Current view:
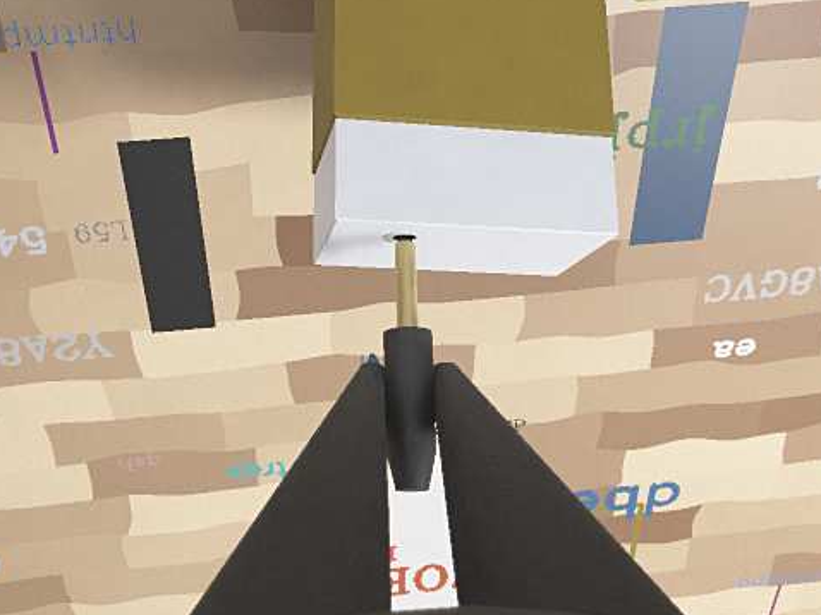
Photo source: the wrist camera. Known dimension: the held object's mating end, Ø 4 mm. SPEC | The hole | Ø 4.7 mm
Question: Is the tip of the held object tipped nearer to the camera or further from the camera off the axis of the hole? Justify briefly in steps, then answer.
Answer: If it were straight, the held object would be seen about 74° from end-on
It's seen about 70° from end-on
Its tail end leans 74 - 70 = 4° nearer to the camera, so its tip points further from the camera
=> further
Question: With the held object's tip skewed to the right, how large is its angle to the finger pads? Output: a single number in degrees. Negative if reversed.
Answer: -1
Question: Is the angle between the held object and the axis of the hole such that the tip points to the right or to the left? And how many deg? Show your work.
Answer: Tip at [405, 241]
30 mm back along its center line: [409, 396]
If it were straight, that would be at [406, 397]
The difference has a component of 2.8 px to the right
At about 5.46 px/mm, that's 2.8 / 5.46 = 0.5 mm
Its tail end leans asin(0.5 / 30) = 1° that way, so its tip points to the left
=> left, 1°
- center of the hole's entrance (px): [404, 237]
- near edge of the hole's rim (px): [404, 233]
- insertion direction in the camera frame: [0.01, -0.96, 0.26]
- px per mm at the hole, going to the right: 5.2
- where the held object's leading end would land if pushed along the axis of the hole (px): [404, 235]
